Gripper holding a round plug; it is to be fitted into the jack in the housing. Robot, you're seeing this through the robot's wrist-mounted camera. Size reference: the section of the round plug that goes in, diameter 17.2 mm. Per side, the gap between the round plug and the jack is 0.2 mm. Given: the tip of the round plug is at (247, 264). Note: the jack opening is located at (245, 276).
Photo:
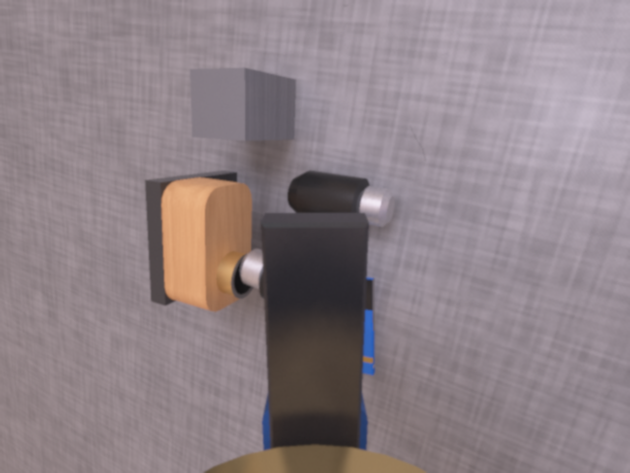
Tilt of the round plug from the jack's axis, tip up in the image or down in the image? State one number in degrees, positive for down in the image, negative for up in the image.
-6
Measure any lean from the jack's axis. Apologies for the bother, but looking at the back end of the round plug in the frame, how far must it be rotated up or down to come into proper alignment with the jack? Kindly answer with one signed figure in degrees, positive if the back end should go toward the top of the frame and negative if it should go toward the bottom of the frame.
+6°
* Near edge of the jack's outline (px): (234, 273)
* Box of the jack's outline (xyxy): [233, 257, 255, 294]
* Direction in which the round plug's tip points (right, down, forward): [-0.90, -0.28, 0.33]
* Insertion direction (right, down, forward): [-0.89, -0.17, 0.41]
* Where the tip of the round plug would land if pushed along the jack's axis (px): (245, 264)
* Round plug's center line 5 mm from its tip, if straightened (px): (256, 266)
